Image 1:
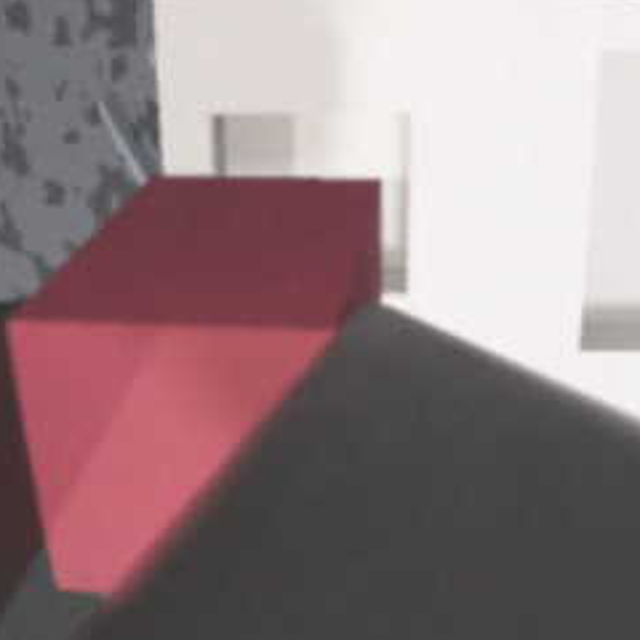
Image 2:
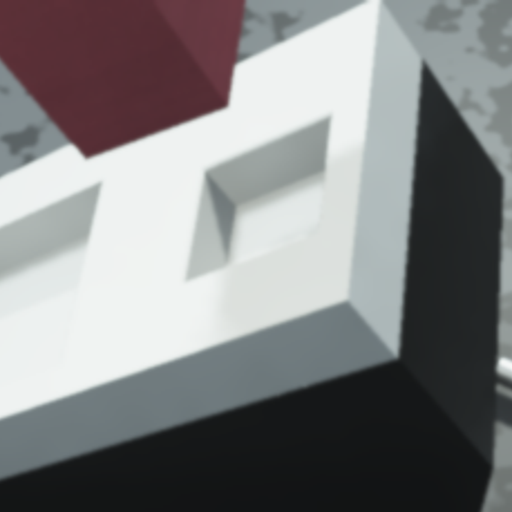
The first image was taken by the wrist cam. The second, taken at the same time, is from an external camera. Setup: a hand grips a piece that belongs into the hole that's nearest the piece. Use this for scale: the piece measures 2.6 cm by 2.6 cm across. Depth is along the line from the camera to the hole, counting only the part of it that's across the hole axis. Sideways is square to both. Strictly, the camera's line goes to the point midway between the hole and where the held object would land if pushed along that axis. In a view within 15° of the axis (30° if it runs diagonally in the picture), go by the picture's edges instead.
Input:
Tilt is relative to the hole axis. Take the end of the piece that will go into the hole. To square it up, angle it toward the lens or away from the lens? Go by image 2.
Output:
Toward the lens
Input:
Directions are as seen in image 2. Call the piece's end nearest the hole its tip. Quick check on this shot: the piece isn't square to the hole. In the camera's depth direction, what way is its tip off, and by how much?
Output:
Away from the camera, 3.8°
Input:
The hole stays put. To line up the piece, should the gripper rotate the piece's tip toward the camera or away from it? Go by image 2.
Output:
Rotate the tip 3.8° toward the camera.
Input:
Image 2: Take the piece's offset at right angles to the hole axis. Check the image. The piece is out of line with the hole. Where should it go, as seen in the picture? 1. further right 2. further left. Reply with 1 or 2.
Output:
2
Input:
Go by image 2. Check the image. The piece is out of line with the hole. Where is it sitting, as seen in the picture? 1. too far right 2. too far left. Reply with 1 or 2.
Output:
1
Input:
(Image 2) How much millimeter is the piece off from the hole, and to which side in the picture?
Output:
2.1 mm to the right
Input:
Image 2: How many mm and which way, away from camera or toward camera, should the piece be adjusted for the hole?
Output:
2.5 mm away from the camera.
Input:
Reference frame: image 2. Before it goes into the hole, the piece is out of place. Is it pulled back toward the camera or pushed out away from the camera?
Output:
Pulled back
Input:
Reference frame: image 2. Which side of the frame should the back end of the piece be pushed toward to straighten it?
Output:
Left
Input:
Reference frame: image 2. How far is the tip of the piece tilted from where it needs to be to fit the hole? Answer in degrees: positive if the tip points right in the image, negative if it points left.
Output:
-3.4°
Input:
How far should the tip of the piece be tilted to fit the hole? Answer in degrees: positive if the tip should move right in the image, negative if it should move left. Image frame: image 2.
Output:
+3.4°
